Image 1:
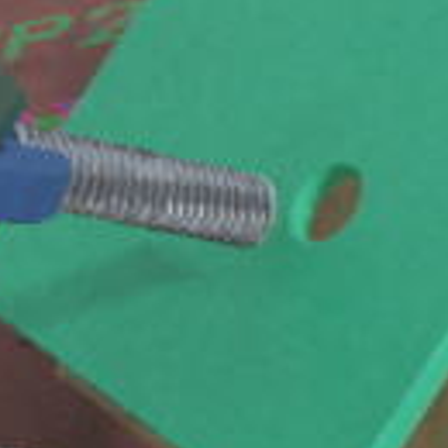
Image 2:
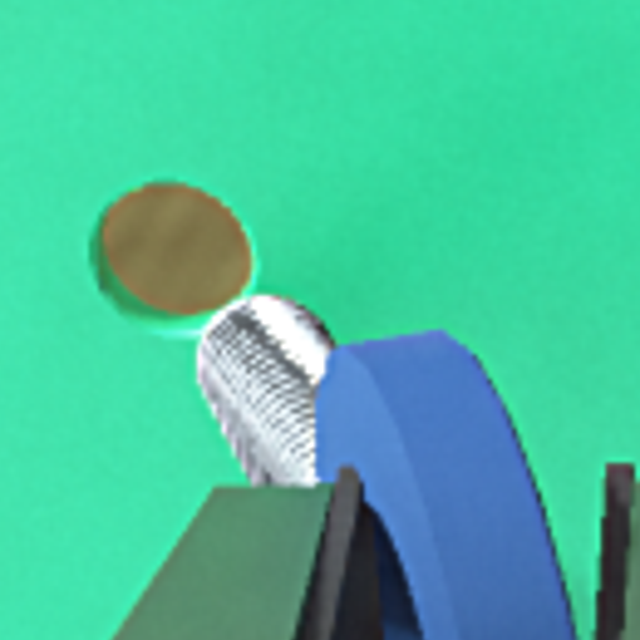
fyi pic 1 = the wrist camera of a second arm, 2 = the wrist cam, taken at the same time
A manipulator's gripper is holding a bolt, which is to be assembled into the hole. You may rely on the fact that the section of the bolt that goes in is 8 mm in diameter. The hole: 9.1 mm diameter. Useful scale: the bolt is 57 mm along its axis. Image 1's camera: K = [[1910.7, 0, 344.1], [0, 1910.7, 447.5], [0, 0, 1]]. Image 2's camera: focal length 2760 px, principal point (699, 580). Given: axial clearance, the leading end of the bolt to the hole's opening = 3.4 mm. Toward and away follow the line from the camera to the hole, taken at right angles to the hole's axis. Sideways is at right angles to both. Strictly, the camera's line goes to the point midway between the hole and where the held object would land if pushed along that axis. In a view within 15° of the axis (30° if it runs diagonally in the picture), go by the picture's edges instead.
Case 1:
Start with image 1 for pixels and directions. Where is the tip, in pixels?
(254, 212)
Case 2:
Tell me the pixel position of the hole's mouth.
(326, 202)
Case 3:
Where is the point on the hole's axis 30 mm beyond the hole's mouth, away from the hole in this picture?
(134, 49)
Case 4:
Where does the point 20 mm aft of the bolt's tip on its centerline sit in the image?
(97, 179)
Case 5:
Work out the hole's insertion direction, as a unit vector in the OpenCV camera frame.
[0.60, 0.40, 0.69]
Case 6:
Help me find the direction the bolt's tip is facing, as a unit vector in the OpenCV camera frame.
[0.76, 0.09, 0.65]
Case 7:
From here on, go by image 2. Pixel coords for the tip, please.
(262, 356)
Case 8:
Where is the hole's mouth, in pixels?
(173, 260)
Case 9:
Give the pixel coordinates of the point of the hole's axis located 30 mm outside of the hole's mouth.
(64, 487)
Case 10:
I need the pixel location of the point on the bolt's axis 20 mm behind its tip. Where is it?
(342, 492)
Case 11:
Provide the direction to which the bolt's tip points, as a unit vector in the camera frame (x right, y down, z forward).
[-0.34, -0.42, 0.84]
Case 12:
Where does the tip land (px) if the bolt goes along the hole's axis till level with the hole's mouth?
(271, 333)
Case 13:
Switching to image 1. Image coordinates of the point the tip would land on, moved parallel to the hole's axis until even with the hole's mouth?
(275, 227)
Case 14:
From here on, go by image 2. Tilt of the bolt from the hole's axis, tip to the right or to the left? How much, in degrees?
17° left
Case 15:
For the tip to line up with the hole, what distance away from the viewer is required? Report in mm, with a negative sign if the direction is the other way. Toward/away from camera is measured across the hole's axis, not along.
-1.8
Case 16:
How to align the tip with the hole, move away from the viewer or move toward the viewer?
toward
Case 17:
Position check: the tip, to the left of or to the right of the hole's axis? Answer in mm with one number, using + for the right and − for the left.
6.8
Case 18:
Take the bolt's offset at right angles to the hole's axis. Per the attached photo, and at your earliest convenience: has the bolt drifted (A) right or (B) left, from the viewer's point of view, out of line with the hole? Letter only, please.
A
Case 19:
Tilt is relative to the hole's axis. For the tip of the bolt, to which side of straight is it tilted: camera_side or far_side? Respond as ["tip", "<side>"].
["tip", "far_side"]
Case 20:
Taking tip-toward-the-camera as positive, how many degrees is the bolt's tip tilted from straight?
-10 degrees
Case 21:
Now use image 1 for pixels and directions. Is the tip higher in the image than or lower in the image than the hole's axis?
lower
